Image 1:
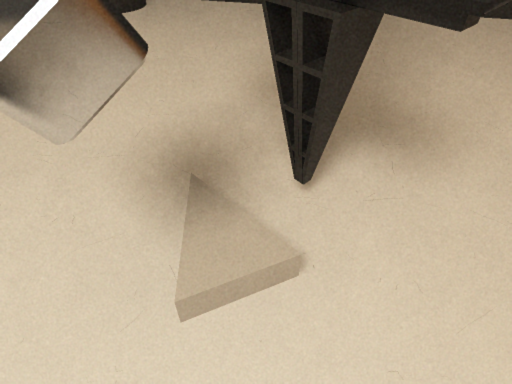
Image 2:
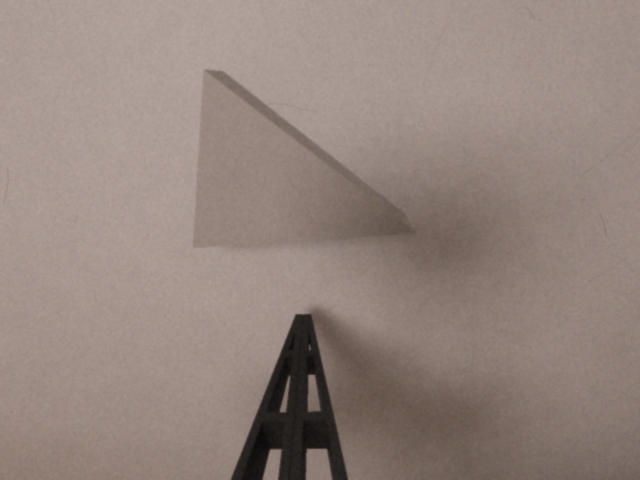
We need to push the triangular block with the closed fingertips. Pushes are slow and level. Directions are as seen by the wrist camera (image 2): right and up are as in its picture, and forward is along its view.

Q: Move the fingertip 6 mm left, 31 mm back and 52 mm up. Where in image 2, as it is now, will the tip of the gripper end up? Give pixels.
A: [281, 199]

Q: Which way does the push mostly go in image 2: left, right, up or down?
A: up

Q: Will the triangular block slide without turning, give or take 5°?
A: Yes

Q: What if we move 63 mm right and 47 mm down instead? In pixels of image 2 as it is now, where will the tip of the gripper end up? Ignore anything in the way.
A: [436, 418]

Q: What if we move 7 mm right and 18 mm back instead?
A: [318, 332]

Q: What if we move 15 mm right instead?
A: [336, 318]
